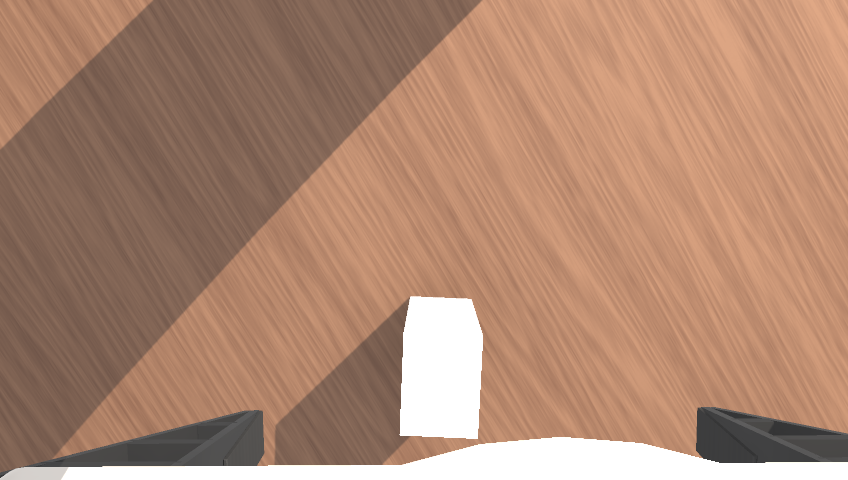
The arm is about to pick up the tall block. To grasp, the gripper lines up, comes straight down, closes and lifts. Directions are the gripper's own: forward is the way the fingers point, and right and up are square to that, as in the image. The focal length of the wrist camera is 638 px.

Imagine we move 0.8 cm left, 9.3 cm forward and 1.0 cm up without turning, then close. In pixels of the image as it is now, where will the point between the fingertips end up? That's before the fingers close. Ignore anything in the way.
(439, 305)

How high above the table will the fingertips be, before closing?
3.7 cm

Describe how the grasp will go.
It's held firmly, and lifts cleanly.

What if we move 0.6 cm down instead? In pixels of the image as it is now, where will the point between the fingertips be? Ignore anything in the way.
(479, 456)

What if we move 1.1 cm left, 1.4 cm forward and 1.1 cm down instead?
(430, 450)
